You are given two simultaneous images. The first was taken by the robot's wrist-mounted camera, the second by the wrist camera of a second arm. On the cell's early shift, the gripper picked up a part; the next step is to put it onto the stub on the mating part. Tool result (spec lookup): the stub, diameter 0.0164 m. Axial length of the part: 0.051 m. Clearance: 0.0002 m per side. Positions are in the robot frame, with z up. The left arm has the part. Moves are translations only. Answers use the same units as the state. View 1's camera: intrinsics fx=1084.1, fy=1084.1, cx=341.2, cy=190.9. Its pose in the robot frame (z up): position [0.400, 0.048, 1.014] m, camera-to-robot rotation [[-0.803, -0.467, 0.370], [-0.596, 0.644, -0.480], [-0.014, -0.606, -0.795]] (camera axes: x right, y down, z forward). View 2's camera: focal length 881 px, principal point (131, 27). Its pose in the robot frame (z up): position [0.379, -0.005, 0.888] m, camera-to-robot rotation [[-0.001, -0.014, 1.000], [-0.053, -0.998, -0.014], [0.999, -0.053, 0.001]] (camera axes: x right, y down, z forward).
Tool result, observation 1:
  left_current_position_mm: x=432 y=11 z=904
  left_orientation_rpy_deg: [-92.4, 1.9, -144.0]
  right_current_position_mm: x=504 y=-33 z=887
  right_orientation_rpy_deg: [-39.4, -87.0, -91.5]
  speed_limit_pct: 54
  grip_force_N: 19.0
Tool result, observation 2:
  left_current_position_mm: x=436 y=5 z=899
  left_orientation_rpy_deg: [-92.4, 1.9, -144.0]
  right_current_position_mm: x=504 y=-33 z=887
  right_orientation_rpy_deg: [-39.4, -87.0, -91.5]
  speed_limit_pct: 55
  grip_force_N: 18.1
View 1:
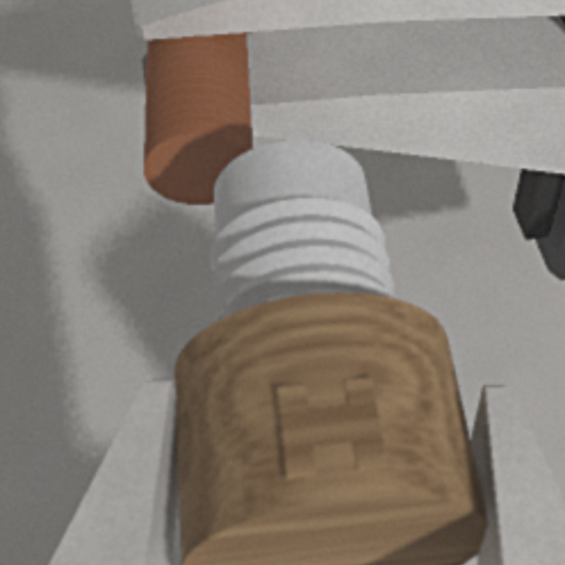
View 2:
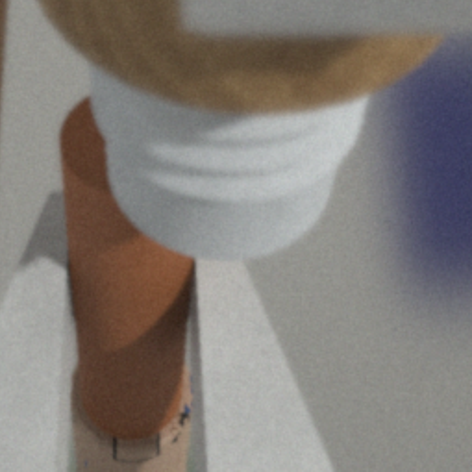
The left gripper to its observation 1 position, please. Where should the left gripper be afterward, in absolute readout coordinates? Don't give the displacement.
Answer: x=432 y=11 z=904
